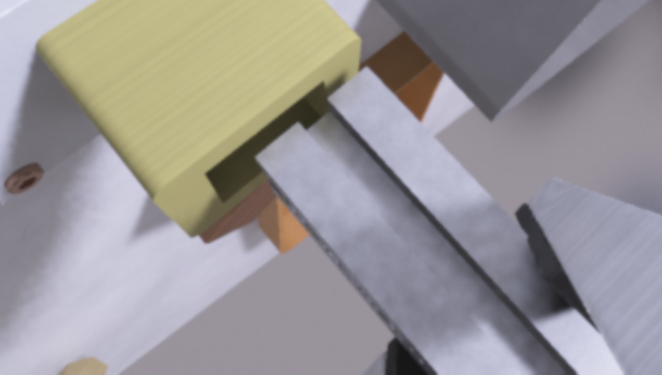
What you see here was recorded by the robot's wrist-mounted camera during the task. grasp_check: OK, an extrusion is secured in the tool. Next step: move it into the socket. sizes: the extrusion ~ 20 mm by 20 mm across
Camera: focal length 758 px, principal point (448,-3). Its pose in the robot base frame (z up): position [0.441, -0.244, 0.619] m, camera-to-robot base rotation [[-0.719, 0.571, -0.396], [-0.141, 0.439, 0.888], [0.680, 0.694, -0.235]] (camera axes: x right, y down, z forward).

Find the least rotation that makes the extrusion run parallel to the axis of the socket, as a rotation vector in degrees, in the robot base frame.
[-4, 0, 0]
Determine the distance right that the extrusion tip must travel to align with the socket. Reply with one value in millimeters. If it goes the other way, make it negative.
-6.4
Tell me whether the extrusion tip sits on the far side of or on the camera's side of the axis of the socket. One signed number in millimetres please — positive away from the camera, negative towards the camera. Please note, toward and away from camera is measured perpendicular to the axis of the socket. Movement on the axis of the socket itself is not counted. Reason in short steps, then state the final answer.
Tip at (318,132), socket at (271,144)
Gap along the axis ≈ 3.1 mm
Pushed straight in, it lands at (305,117)
Its miss has a component of 1.7 px away from the camera
Scale that way ≈ 1.63 px/mm
Offset = 1.7 / 1.63 = 1.0 mm
So: 1.0
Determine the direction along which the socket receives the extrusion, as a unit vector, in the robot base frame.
[0.00, 0.00, -1.00]
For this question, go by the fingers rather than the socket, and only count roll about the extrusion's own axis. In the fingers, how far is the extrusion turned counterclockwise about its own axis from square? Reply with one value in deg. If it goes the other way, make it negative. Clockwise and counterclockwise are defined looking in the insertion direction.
-21
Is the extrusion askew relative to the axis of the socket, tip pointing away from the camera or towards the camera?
Away
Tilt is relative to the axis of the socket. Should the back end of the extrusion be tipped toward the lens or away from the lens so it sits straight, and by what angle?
Away from the lens, 4°
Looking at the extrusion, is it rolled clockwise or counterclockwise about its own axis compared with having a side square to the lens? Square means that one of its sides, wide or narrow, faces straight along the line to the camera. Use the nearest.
Clockwise
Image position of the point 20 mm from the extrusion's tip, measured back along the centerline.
(406,230)
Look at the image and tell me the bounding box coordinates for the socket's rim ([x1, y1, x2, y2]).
[204, 79, 324, 203]
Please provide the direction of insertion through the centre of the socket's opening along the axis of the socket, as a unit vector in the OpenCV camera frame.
[-0.68, -0.69, 0.24]
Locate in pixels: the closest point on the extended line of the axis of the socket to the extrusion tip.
(284,159)
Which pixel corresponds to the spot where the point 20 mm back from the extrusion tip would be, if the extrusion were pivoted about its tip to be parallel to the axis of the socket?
(405,232)
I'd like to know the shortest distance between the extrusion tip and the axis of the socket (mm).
6.4
